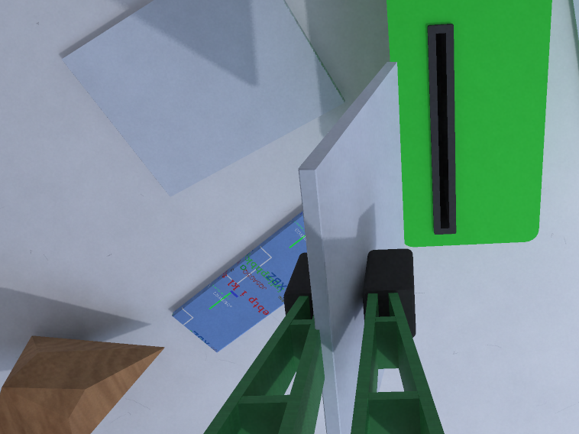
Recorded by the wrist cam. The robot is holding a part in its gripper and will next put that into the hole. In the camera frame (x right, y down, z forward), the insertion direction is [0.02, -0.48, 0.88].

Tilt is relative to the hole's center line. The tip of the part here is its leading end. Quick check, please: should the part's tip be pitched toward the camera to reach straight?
Yes

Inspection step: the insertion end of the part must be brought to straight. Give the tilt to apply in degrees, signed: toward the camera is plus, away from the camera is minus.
5°

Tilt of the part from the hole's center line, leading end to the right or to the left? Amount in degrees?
right, 7°

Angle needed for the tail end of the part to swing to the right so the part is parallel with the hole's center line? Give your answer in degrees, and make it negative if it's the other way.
+7

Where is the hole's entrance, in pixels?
(443, 138)

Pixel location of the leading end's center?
(397, 180)

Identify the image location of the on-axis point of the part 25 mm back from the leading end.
(384, 214)

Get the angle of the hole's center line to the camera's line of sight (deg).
22°

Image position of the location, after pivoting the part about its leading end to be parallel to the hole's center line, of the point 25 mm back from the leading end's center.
(397, 221)

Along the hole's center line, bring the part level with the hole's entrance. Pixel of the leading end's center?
(397, 140)
